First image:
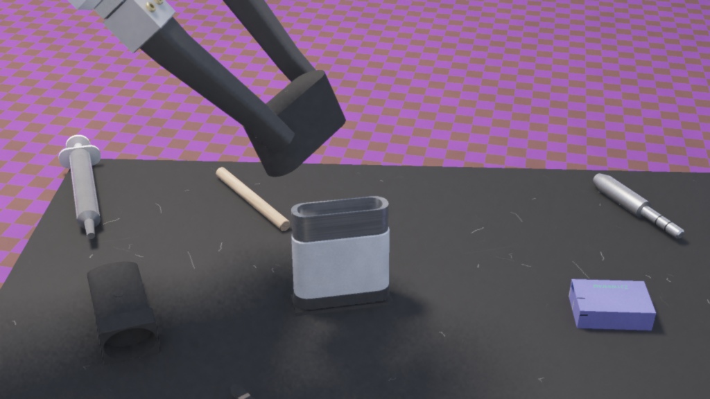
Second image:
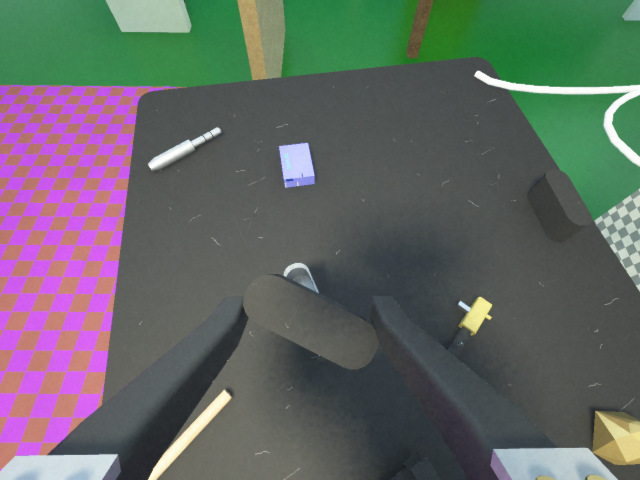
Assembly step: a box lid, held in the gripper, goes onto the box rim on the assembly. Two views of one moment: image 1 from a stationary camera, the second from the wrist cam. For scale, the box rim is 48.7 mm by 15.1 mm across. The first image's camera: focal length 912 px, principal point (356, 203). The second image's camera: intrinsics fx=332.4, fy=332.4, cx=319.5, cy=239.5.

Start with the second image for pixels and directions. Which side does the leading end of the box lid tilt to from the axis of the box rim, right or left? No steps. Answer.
Left

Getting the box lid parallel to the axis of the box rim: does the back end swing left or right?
Left

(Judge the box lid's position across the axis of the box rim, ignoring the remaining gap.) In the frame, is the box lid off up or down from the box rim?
down

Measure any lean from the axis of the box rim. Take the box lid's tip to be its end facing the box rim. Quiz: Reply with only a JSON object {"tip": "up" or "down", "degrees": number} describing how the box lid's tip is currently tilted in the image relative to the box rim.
{"tip": "up", "degrees": 20.6}

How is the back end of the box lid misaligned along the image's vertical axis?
Tilted down

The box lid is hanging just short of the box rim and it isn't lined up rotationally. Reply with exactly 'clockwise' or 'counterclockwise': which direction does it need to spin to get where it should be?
clockwise

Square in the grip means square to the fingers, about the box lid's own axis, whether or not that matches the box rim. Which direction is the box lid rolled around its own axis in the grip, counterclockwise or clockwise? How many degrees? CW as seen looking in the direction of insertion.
Clockwise, 26.4°

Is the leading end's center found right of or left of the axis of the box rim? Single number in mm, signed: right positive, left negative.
5.3

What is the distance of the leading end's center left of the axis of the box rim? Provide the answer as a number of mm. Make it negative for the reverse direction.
-5.3
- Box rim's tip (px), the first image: (340, 206)
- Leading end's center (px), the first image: (307, 146)
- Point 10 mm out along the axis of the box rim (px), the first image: (339, 188)
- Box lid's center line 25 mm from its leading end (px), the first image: (286, 101)
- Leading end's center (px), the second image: (310, 312)
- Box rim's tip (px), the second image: (307, 301)
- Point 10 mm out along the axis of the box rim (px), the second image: (305, 296)
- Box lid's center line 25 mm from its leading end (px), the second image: (310, 320)
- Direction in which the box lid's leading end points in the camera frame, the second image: [-0.03, 0.09, 1.00]
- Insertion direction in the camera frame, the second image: [0.08, 0.43, 0.90]
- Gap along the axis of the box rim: 33.6 mm
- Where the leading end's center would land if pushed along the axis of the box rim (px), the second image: (317, 327)
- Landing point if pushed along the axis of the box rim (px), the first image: (309, 208)

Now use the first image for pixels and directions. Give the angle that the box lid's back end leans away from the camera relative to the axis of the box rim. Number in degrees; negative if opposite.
-1.2
